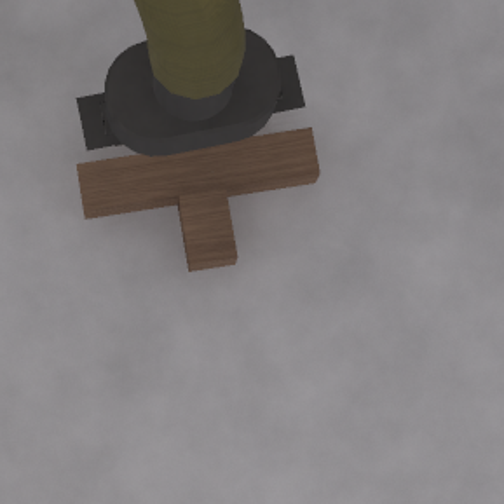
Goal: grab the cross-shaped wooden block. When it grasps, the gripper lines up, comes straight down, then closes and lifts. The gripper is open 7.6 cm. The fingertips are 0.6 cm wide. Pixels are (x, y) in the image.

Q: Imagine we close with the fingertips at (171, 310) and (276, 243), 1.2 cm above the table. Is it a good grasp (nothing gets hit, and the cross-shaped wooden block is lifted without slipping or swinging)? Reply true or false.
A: false
